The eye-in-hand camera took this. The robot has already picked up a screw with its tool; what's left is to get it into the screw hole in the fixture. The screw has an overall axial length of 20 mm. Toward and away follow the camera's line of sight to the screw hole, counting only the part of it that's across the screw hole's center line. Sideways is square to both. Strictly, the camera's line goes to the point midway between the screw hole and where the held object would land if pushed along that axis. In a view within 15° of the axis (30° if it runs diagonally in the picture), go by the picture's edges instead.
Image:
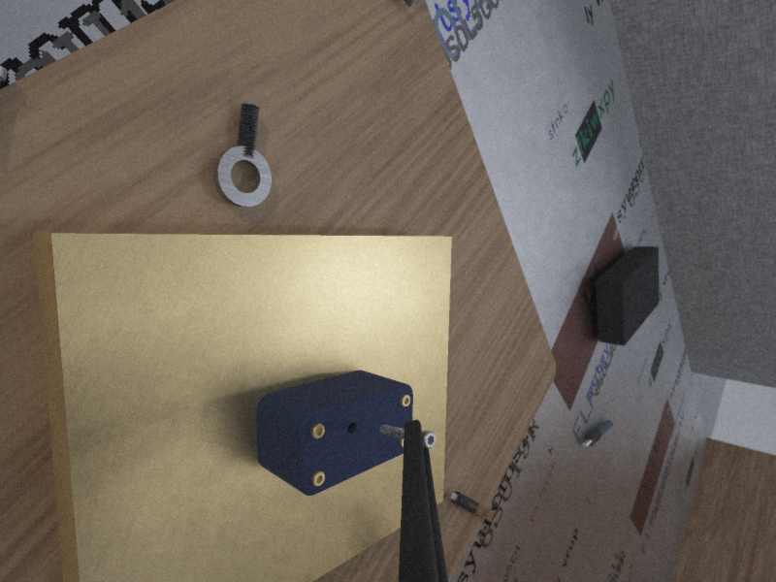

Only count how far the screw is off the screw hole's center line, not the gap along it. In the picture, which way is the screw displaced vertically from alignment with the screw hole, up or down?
Up
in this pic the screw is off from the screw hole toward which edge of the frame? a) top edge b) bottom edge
a
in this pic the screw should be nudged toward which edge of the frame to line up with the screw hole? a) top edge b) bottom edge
b
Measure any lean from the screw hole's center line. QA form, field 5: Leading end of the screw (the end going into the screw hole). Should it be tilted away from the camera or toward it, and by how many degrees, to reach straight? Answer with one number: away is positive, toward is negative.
-9°
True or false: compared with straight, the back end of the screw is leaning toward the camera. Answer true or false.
true
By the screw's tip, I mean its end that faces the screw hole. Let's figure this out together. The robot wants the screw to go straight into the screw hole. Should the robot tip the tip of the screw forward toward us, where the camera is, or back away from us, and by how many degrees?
Forward toward us, 9 degrees.
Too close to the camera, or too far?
Too far.
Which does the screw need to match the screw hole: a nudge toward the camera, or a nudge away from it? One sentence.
It needs a nudge toward the camera.
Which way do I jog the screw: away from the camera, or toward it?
toward
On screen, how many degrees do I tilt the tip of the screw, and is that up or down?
6°, up
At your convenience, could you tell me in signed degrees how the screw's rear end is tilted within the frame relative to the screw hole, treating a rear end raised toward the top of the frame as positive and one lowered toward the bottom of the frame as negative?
+6°
